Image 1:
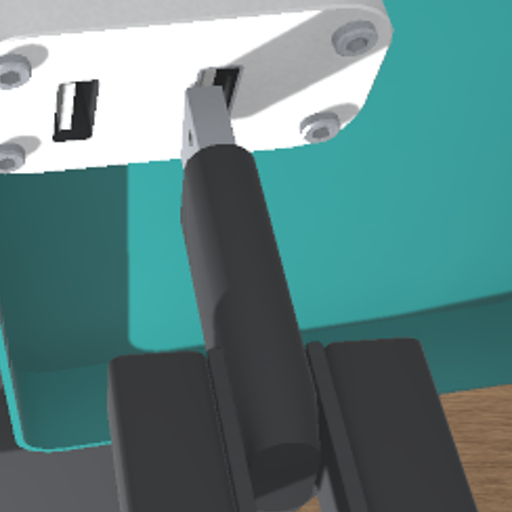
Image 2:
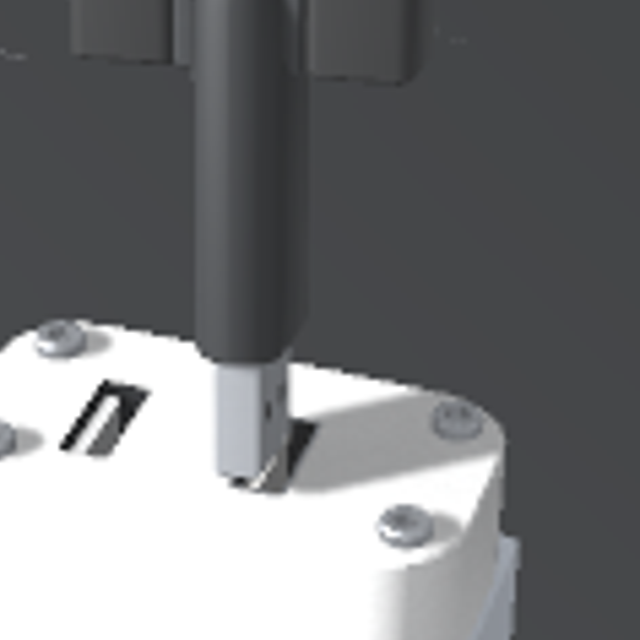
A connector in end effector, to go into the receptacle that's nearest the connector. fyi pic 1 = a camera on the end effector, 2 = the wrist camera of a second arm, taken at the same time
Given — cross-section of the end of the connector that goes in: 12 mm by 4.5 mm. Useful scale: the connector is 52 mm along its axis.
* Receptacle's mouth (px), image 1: (213, 98)
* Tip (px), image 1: (200, 120)
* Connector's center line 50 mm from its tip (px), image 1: (278, 463)
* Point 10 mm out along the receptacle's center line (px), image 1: (231, 164)
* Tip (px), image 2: (252, 453)
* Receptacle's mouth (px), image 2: (276, 454)
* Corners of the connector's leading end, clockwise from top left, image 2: (246, 427), (291, 431), (259, 481), (212, 476)
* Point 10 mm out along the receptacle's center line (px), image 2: (278, 368)
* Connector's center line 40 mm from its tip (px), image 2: (252, 50)
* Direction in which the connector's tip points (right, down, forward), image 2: [-0.03, 0.93, 0.36]
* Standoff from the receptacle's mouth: 1.4 mm
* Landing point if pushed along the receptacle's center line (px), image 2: (252, 465)
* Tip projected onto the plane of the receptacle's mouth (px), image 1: (198, 111)

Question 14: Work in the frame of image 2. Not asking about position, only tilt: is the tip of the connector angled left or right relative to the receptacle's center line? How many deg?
Right, 1°

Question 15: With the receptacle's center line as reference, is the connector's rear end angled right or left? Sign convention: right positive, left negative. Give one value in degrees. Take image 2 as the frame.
-1

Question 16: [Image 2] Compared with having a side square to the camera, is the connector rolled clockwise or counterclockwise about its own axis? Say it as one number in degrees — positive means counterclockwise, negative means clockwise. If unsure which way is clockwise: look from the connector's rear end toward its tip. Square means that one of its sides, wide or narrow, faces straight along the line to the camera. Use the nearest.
-15

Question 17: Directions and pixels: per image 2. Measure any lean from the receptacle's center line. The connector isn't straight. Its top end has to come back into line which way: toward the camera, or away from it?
toward

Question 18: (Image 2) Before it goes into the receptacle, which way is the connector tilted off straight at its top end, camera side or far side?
Far side

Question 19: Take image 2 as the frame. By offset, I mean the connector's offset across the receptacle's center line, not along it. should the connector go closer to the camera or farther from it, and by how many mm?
farther from the camera, 1.9 mm

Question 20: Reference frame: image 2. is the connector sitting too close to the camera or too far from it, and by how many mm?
too close to the camera, 1.9 mm

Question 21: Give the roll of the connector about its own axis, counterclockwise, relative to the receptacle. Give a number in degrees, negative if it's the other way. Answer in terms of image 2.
3

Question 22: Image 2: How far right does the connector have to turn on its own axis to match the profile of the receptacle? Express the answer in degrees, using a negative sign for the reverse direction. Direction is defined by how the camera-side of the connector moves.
-3

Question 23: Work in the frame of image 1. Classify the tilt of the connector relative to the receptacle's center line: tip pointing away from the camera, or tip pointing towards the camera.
Away

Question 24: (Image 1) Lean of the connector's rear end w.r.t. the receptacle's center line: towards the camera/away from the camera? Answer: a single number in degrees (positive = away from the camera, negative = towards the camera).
-12

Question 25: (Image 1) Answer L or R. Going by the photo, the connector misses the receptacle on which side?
L

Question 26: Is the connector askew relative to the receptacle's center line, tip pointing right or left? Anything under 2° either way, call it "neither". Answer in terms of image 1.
neither

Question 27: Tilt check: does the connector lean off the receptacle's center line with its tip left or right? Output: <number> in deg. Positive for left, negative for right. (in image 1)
-1
